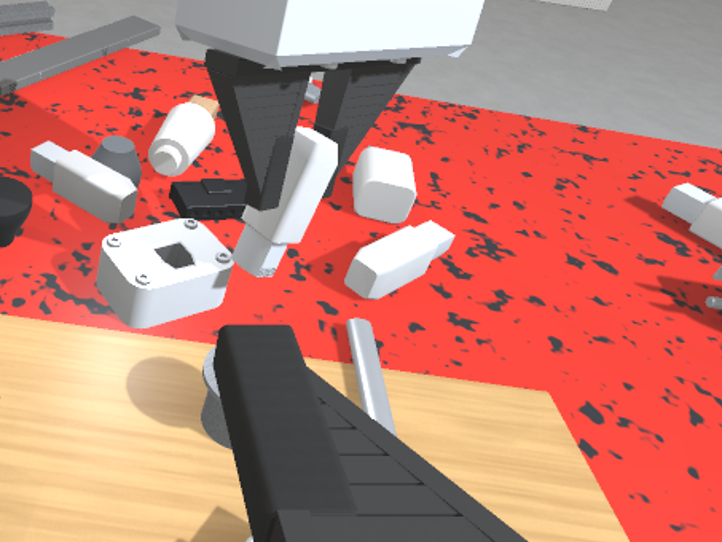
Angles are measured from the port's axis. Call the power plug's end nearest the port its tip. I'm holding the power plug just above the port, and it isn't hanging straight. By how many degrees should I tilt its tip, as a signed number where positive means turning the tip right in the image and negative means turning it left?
7°

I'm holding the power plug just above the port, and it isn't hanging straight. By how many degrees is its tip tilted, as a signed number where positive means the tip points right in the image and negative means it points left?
-7°

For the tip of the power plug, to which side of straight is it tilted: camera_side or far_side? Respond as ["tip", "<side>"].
["tip", "camera_side"]

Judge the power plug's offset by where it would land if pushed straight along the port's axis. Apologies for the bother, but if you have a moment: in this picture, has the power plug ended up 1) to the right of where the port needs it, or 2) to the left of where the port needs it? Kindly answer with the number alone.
1

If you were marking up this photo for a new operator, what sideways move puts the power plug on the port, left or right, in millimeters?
Left, 29 mm
